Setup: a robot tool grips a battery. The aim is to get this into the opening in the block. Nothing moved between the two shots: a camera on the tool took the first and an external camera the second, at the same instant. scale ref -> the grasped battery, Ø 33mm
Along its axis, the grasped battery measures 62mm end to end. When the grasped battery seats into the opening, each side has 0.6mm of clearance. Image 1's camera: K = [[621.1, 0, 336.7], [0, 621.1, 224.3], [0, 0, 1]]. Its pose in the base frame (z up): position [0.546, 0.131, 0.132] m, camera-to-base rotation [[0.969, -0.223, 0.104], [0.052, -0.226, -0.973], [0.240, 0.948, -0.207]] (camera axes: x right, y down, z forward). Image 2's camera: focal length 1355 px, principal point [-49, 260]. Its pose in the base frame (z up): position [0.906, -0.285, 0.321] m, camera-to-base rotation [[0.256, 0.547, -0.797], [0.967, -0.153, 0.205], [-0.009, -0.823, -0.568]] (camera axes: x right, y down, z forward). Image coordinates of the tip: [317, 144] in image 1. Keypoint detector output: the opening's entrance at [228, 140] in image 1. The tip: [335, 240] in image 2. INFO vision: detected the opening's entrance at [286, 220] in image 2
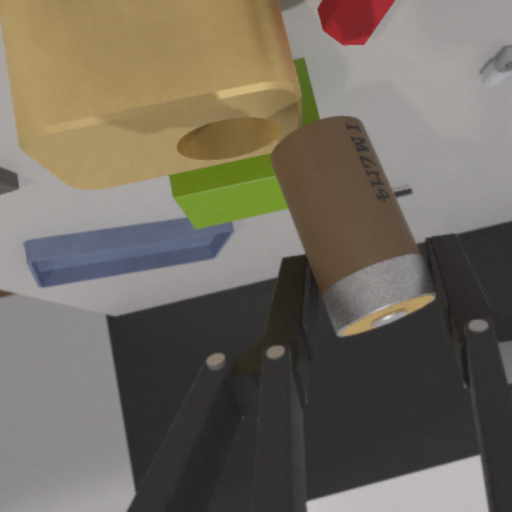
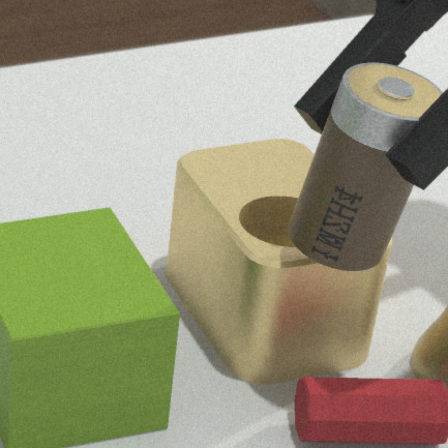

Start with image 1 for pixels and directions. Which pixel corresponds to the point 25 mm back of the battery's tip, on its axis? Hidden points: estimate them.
[344, 210]
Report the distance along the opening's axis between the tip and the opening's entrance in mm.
8.9 mm
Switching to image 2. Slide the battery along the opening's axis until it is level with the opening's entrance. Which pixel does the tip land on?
[331, 262]
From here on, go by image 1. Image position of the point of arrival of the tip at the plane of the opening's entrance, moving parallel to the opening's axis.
[310, 119]
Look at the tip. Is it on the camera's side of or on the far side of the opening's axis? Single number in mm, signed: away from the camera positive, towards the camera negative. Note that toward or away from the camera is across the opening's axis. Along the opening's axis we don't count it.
-2.0
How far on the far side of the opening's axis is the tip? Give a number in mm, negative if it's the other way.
-2.0
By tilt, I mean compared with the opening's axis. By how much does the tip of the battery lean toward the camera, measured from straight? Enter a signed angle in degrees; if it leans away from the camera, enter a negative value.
-6.2°
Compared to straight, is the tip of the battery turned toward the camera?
No
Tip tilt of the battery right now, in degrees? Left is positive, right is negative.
+7.1°
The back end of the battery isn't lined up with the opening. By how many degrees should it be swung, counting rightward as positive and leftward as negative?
-7.1°
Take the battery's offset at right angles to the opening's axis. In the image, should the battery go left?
Yes
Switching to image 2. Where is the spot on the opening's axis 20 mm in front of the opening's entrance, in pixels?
[294, 173]
